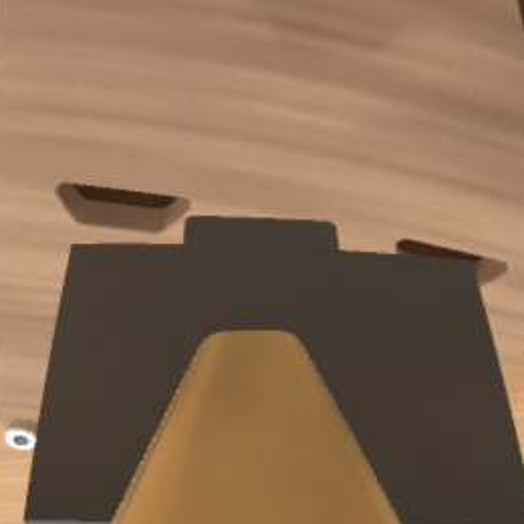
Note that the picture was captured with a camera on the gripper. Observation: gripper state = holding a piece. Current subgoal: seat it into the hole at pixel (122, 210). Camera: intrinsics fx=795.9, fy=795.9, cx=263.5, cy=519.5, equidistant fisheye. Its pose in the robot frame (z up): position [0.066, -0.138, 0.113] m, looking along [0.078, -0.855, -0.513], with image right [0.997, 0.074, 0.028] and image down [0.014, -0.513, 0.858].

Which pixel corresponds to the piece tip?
[259, 233]
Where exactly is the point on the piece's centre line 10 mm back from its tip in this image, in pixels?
[261, 291]
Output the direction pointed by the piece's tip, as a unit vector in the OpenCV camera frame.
[-0.02, -0.87, 0.49]
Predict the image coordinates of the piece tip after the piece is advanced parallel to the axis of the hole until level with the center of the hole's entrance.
[256, 146]
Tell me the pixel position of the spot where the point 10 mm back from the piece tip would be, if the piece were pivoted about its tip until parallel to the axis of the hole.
[261, 290]
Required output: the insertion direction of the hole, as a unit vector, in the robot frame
[0.00, 0.00, -1.00]
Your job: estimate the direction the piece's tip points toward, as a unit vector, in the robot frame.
[0.00, 0.03, -1.00]
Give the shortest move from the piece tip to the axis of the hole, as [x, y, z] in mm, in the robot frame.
[-18.5, -11.4, 0.0]
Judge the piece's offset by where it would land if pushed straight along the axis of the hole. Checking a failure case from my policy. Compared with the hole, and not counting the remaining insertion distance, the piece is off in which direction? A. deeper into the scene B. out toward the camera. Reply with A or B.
B
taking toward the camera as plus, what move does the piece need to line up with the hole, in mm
-12.3 mm
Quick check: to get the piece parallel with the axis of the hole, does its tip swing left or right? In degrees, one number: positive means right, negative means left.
0
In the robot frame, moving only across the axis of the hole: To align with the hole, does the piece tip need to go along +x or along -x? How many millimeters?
-x, 18.5 mm
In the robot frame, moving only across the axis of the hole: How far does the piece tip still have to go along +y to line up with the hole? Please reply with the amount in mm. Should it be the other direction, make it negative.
-11.4
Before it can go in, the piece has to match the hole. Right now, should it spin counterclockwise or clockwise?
clockwise
